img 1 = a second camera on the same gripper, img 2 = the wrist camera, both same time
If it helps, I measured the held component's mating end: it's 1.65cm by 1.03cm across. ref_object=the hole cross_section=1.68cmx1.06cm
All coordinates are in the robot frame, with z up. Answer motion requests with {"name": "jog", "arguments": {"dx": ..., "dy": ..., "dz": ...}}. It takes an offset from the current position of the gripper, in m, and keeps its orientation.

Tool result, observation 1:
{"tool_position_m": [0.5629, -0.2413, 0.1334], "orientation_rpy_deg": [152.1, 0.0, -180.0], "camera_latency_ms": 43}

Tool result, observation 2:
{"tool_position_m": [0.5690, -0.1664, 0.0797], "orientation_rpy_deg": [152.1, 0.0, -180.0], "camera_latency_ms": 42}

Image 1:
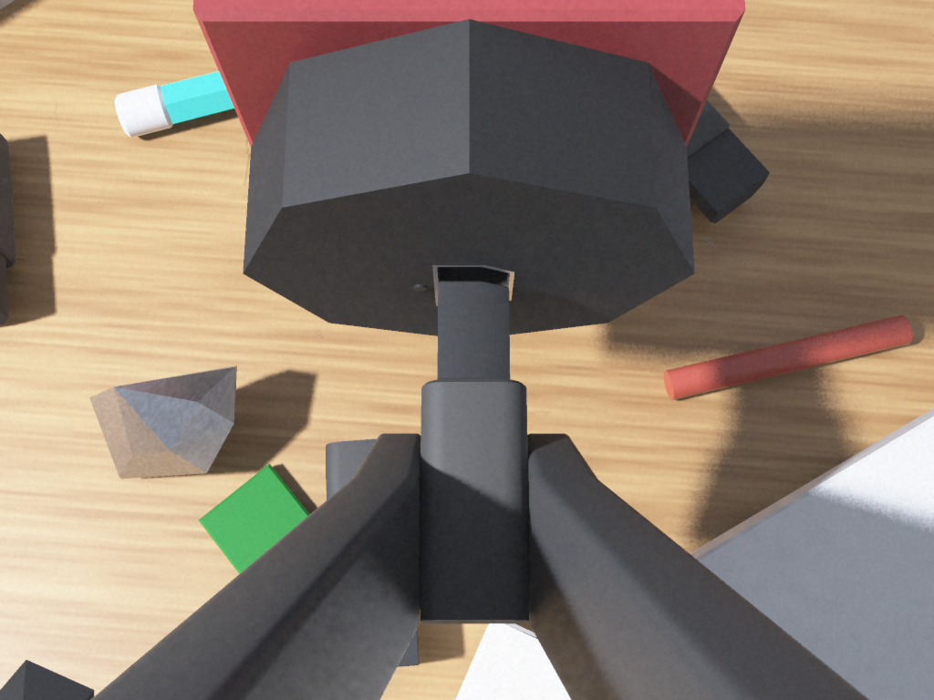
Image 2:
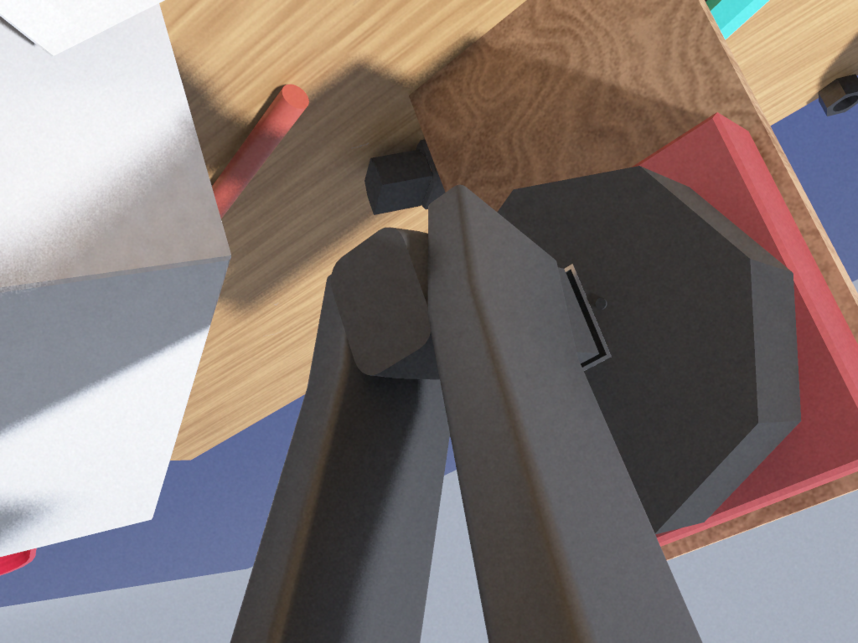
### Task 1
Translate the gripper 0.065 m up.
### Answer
{"name": "jog", "arguments": {"dx": 0.0000, "dy": 0.0000, "dz": 0.0650}}
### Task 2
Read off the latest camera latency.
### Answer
42 ms
